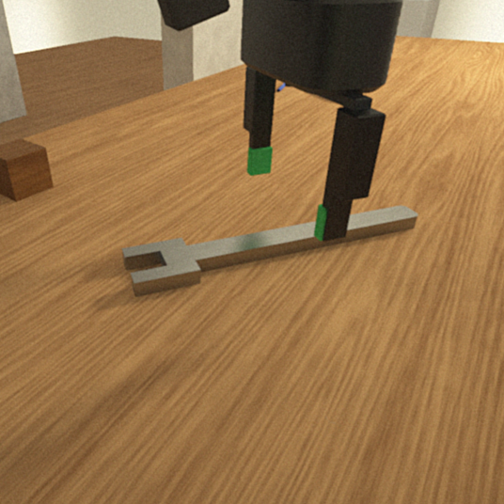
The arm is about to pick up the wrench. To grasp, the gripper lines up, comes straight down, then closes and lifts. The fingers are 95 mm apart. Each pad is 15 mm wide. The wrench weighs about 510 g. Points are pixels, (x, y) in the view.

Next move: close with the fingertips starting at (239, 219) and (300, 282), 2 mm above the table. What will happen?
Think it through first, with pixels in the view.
Way in: clear.
The fingers overlap it by 9 mm from their tips.
Width at the pads: 20 mm
Once gripped, the pads press on it head-on.
Weight: about 510 g
Center of mass: (269, 244), 1 mm horizontally from the middle of where it's gripped
The pads can hold that.
Answer: It's held firmly, and lifts cleanly.
